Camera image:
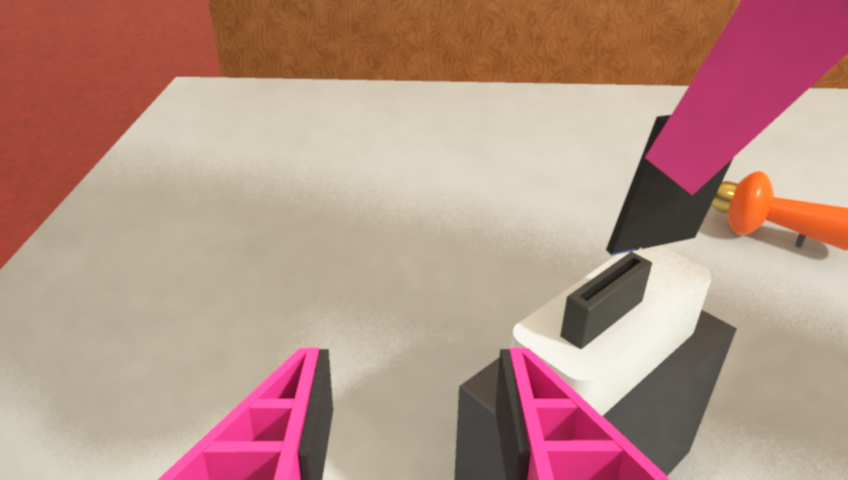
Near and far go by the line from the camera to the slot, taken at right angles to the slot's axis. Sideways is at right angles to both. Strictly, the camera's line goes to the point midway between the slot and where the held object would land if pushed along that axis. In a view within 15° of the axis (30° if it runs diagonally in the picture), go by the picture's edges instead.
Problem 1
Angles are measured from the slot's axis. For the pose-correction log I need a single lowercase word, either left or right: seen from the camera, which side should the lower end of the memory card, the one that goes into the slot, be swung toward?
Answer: right
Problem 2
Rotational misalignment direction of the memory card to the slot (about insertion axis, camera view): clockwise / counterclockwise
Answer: clockwise
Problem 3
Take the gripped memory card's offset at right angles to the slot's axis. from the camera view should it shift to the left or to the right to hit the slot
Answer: to the left
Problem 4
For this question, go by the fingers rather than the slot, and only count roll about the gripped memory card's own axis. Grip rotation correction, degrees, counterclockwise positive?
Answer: +27.4°
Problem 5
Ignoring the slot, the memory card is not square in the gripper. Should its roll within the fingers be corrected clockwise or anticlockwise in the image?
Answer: Anticlockwise
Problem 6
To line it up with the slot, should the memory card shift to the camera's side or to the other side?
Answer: the other side
